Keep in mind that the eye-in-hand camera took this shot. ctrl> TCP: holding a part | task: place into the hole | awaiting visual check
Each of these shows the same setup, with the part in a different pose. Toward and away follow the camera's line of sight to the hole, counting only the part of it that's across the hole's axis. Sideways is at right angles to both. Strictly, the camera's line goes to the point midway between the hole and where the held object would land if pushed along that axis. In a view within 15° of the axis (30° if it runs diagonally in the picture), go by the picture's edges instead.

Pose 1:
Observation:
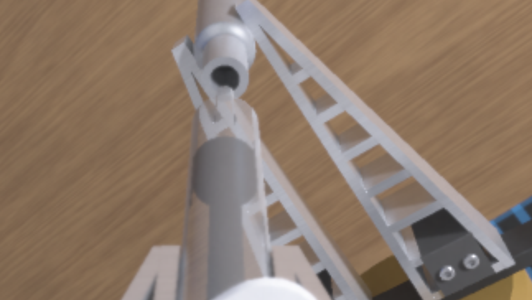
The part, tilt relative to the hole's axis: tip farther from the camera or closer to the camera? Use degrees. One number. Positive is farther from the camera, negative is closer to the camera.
0.0

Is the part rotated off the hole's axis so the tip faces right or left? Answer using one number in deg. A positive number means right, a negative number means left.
0.0

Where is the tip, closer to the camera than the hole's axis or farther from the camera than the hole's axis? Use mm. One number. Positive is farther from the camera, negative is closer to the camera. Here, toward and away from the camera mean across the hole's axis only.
0

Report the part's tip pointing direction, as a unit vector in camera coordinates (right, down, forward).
[0.01, -0.52, 0.86]

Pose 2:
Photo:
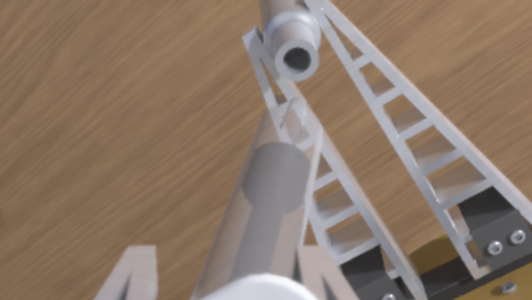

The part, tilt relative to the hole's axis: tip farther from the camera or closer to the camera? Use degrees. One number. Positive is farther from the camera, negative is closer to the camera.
2.9

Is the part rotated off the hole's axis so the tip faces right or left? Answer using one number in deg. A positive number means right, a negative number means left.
10.0

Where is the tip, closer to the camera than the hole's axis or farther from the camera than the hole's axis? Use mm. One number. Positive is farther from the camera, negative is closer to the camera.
0

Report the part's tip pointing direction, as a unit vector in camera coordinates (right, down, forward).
[0.20, -0.48, 0.85]

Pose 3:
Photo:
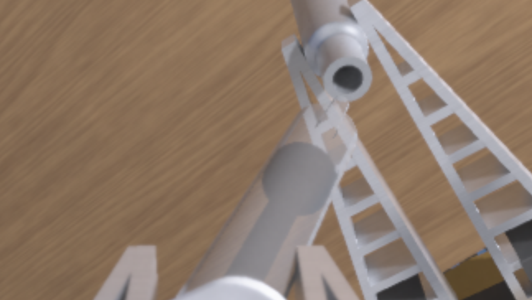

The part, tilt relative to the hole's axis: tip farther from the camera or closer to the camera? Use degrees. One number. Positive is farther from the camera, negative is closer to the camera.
8.5

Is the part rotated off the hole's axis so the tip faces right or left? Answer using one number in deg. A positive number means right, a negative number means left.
17.8

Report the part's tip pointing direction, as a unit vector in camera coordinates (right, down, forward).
[0.34, -0.47, 0.81]

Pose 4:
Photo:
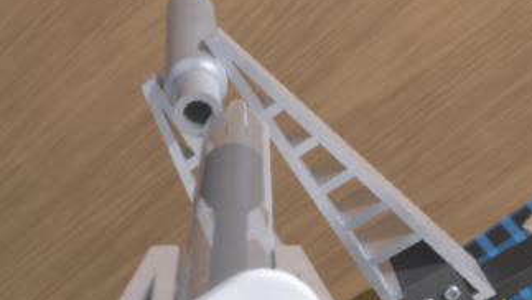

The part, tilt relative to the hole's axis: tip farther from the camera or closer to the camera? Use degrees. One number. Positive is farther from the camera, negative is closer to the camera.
0.8

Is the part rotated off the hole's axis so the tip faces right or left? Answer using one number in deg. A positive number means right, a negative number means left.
5.6

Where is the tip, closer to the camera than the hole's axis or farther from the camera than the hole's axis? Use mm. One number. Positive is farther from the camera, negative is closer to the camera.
-1

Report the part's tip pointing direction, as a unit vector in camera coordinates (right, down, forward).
[0.05, -0.47, 0.88]

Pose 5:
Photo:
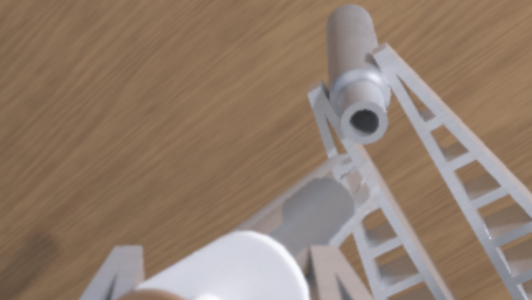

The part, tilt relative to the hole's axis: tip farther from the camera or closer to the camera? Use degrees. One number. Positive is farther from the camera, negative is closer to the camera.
14.7

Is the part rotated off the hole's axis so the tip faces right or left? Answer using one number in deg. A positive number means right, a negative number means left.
15.0

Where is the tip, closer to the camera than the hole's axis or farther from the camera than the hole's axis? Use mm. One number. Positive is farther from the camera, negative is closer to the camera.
5

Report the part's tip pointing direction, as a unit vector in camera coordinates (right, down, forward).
[0.41, -0.25, 0.88]

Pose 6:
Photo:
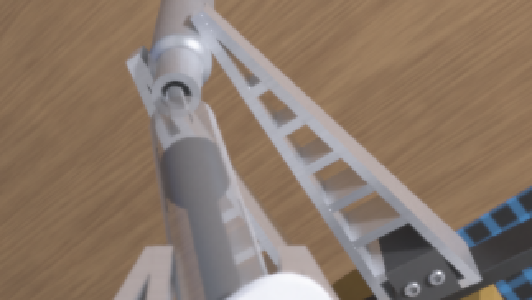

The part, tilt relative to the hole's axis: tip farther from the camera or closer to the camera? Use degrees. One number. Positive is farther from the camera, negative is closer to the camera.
2.1

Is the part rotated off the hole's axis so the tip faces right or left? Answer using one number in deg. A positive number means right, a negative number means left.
-8.6

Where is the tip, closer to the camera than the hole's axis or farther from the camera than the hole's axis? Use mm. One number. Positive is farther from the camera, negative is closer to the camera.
-1

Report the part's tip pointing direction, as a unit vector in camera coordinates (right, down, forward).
[-0.15, -0.51, 0.85]

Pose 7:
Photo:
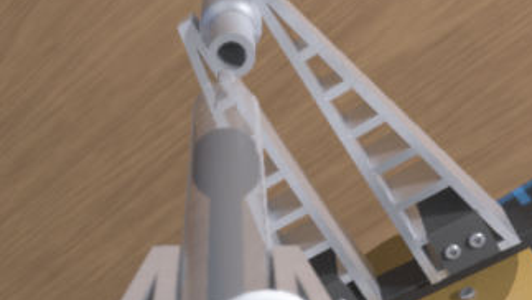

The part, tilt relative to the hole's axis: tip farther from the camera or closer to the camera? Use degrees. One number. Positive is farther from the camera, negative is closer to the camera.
-2.5

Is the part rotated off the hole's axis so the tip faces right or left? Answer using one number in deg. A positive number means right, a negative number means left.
0.2

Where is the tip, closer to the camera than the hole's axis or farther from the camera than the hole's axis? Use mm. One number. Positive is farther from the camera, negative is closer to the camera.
1

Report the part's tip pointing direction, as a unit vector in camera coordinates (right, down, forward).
[0.01, -0.57, 0.82]

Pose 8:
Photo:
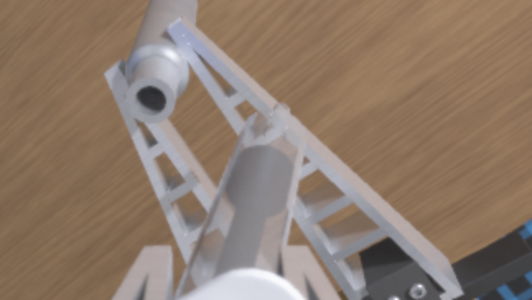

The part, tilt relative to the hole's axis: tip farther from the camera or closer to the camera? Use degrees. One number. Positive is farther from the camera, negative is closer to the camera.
0.0

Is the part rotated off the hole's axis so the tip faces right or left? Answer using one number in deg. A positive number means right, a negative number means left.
10.0

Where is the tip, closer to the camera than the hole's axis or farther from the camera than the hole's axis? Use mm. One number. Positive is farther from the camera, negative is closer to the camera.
1

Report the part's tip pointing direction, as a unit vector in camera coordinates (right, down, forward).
[0.18, -0.46, 0.87]
